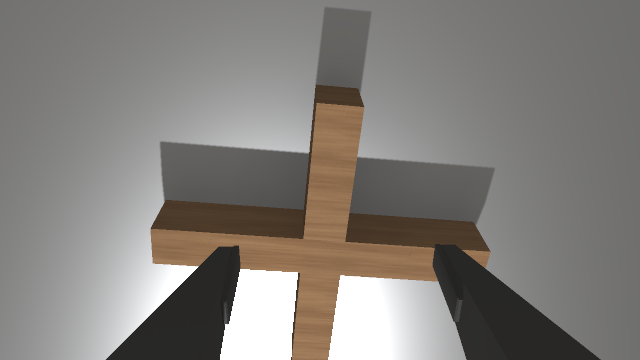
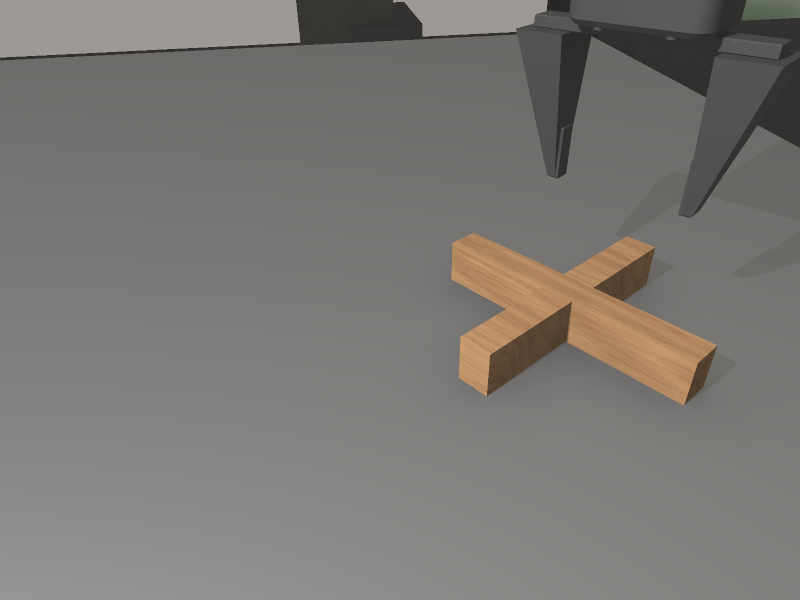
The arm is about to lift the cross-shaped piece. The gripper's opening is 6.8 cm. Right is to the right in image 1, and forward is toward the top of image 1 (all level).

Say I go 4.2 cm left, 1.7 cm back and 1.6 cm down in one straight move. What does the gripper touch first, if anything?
Nothing
